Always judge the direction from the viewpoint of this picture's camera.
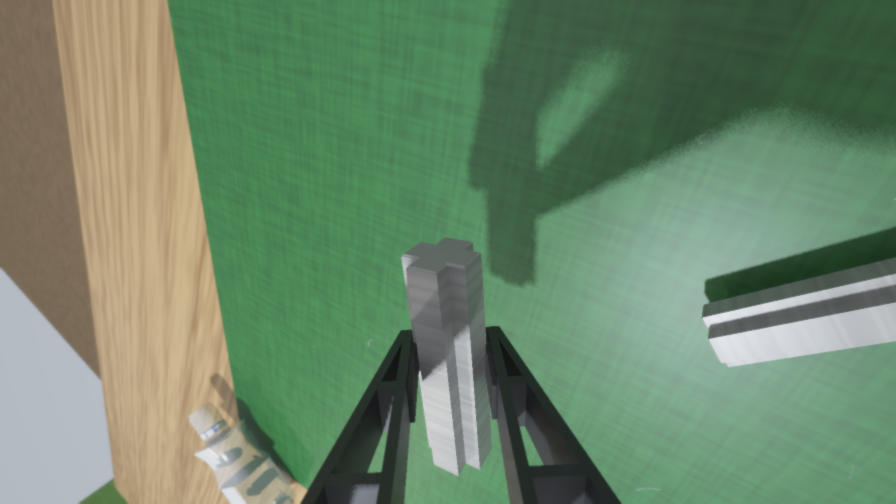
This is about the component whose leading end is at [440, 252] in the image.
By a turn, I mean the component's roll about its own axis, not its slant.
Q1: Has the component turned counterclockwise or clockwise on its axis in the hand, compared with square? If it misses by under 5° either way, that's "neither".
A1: clockwise

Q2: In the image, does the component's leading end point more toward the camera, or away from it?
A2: toward
